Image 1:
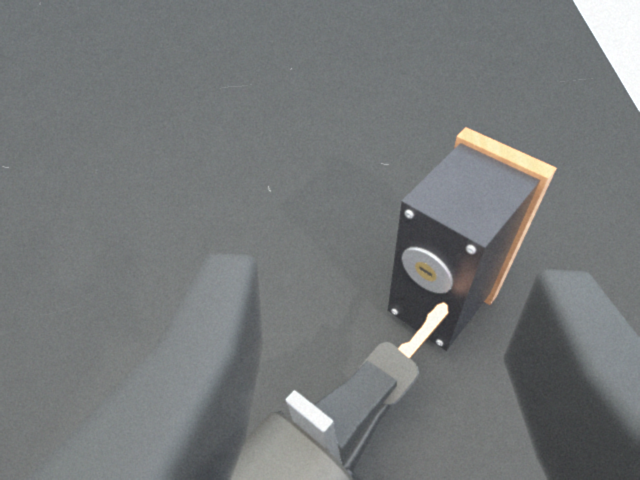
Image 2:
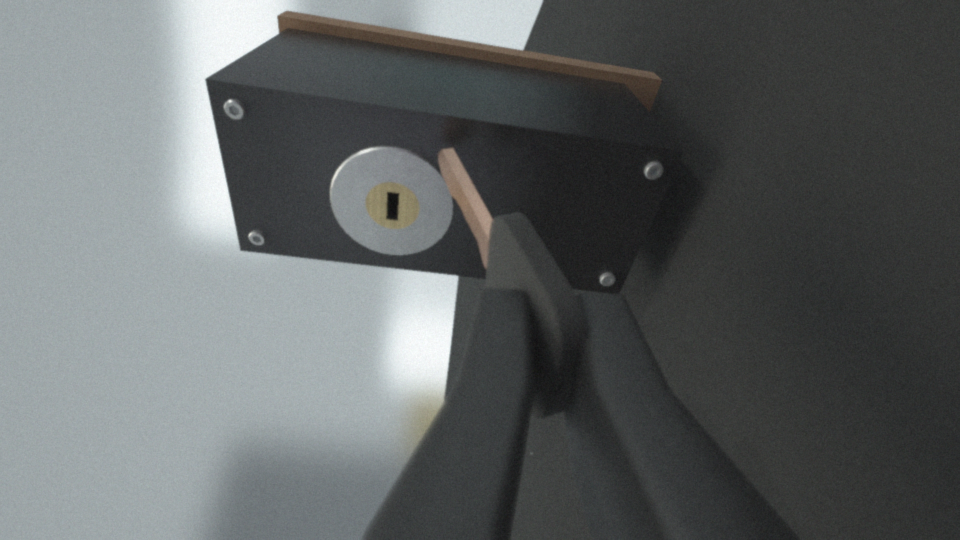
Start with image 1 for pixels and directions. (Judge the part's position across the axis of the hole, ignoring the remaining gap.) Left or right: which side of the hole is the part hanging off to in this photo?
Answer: right
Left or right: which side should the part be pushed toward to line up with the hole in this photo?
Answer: left
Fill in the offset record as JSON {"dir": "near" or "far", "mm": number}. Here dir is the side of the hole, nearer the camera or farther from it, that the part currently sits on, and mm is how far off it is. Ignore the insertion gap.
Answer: {"dir": "far", "mm": 7.1}
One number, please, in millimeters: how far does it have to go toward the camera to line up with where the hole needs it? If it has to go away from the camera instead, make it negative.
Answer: +7.1 mm
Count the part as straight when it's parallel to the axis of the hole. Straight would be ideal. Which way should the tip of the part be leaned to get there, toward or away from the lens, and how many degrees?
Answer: Away from the lens, 20°
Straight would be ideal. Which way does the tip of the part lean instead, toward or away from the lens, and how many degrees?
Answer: Toward the lens, 20°
